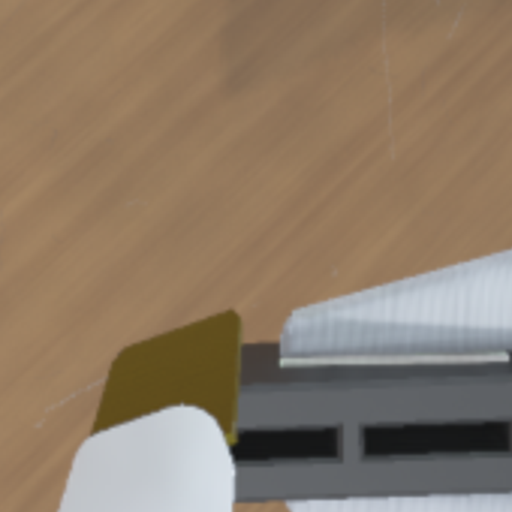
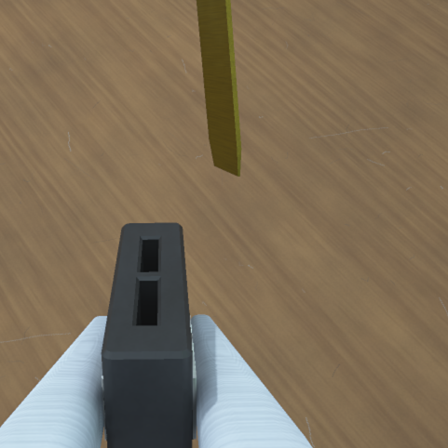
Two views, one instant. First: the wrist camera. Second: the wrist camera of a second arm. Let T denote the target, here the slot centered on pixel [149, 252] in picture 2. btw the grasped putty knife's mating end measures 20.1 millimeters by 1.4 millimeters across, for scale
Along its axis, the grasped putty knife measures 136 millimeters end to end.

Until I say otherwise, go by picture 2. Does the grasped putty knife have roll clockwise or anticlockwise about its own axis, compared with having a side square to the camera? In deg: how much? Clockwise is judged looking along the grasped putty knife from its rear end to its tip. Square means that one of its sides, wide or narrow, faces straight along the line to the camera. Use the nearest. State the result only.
Anticlockwise, 23°
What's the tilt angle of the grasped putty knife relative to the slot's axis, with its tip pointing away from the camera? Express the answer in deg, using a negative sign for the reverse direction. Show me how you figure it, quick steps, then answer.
If it were straight, the grasped putty knife would be seen about 73° from end-on
It's seen about 76° from end-on
Its rear end leans 76 - 73 = 3° further from the camera, so its tip points nearer to the camera
Final answer: -3
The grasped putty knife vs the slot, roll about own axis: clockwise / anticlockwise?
Anticlockwise
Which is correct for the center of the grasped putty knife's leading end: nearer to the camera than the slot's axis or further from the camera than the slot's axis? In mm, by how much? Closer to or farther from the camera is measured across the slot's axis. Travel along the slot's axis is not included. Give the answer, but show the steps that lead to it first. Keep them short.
Picture 2: tip at [226, 170], slot at [149, 252]
Picture 1: tip at [179, 329], slot at [264, 446]
Let g be the gap along the axis, d the offset away from picture 2's camera, and s the offset to the right in picture 2
s ≈ 22.1 mm
In picture 2 it looks 23.3 mm out along the axis: 0.91 g + 0.41 d - 0.03 s = 23.3
In picture 1 it looks -8.1 mm across the axis (right is positive): -0.97 d + 0.25 s = -8.1
Solving: g = 20.0 mm, d = 14.0 mm
Final answer: Further, 14.0 mm
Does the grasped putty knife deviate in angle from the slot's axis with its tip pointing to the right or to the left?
Right
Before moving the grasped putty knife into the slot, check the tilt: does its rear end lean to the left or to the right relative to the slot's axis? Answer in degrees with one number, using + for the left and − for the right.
6
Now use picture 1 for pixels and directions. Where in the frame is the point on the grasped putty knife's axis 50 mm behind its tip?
[161, 427]
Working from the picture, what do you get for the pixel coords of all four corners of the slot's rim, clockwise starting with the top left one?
[191, 434], [337, 428], [338, 458], [192, 464]
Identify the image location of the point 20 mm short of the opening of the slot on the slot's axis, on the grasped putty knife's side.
[271, 473]
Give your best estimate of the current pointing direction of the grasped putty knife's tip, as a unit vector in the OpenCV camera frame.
[0.07, -0.24, 0.97]
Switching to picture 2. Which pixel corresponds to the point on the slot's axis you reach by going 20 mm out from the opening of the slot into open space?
[148, 186]
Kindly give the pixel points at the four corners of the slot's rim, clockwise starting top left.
[142, 237], [158, 236], [158, 270], [139, 270]
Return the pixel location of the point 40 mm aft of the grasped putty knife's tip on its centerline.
[214, 27]
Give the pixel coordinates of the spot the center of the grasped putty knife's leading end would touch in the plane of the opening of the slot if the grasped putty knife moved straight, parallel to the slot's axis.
[225, 234]
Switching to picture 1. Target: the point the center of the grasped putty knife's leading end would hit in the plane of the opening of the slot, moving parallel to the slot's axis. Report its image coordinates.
[178, 311]
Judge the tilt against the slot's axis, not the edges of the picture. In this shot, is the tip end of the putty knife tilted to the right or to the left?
It's tilted to the right.
